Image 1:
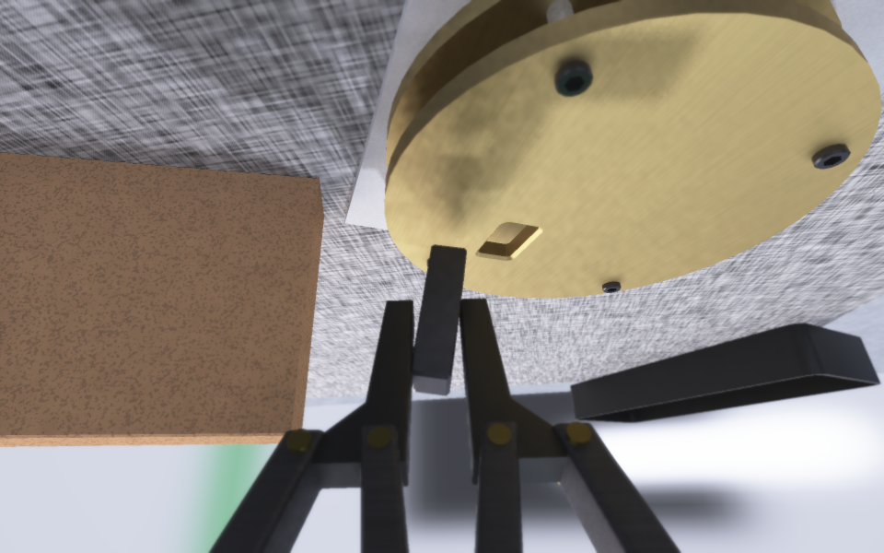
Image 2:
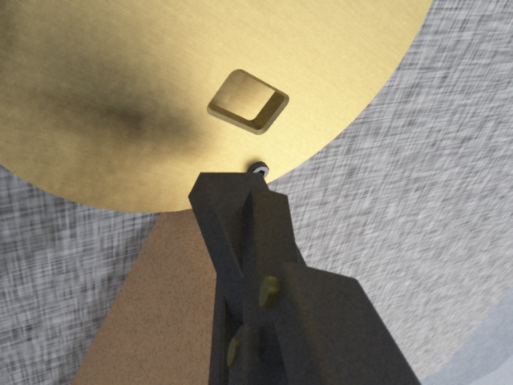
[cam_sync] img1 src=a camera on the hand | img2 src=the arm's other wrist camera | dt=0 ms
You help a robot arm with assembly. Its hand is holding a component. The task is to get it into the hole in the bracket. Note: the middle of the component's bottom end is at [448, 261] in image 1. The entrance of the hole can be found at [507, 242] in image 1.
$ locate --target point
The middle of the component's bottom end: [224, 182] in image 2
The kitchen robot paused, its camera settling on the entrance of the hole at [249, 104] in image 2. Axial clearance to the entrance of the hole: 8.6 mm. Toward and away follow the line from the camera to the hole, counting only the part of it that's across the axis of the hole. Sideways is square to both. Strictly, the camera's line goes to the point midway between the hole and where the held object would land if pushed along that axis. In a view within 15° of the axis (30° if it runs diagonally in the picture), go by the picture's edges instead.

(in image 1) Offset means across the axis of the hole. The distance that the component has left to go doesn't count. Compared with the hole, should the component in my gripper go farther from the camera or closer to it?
It should go farther from the camera.
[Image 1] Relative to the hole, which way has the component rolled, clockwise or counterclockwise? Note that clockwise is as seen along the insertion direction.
Counterclockwise
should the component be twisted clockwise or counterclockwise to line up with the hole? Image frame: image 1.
clockwise
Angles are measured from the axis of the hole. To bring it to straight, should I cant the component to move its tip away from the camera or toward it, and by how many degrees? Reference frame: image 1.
Tip toward the camera, 3.9°
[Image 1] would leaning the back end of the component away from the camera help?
yes
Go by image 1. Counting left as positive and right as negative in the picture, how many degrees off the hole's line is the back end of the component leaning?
8.7°
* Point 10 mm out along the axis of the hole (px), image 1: [510, 272]
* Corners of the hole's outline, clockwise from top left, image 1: [505, 223], [541, 229], [509, 259], [476, 255]
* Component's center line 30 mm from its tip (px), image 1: [434, 361]
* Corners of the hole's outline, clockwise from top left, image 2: [236, 70], [288, 99], [261, 133], [207, 109]
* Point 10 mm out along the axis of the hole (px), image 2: [268, 126]
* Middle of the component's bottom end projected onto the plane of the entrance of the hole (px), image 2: [210, 161]
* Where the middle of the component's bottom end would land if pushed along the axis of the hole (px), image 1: [448, 235]
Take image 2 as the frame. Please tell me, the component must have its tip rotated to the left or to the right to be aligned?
To the left.
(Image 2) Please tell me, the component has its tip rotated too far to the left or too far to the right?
Too far to the right.
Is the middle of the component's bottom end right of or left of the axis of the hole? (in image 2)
Left
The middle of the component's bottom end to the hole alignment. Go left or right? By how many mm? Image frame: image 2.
Right, 17 mm
